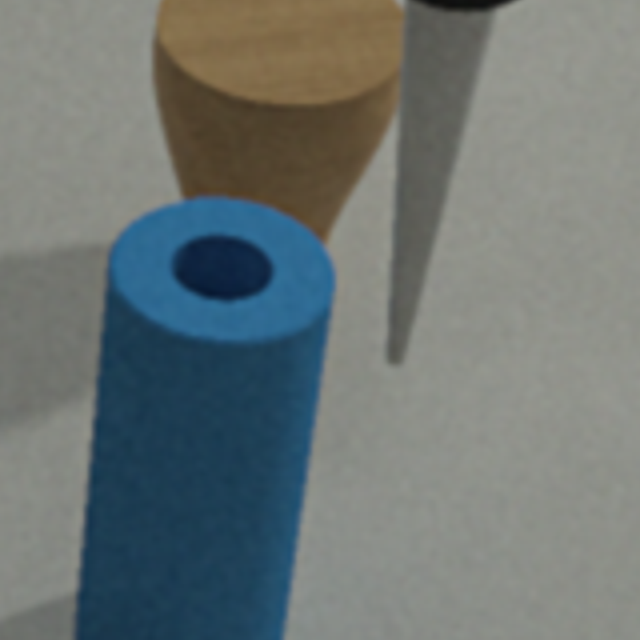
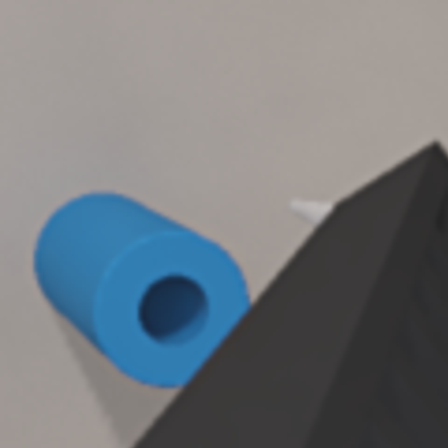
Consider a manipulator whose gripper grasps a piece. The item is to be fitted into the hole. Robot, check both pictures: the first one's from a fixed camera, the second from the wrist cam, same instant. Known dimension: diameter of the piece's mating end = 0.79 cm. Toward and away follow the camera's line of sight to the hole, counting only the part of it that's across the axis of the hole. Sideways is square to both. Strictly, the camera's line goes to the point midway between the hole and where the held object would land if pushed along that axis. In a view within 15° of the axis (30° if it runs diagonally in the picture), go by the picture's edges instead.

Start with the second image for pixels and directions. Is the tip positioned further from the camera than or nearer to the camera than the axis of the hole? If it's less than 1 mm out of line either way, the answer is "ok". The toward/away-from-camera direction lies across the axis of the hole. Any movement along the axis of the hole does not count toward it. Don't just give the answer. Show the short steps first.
The second image: tip at [295, 206], hole at [173, 310]
The first image: tip at [395, 360], hole at [222, 267]
Let g be the gap along the axis, d the offset away from the second image's camera, and s the offset downward in the second image
s ≈ -18.7 mm
In the second image it looks 4.7 mm out along the axis: 0.29 g + 0.95 d + 0.13 s = 4.7
In the first image it looks -6.1 mm out along the axis: 0.77 g - 0.6 d + 0.21 s = -6.1
Solving: g = 2.4 mm, d = 6.8 mm
So: Further
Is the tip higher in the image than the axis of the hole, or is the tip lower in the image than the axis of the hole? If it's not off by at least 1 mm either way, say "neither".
Higher
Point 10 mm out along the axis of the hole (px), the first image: [232, 177]
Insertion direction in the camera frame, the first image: [-0.02, 0.69, 0.72]
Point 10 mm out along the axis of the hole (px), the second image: [193, 324]
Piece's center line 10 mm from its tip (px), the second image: [320, 216]
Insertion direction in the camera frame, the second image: [-0.37, -0.09, 0.93]
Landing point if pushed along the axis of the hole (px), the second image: [290, 204]
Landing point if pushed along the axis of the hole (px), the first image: [391, 382]
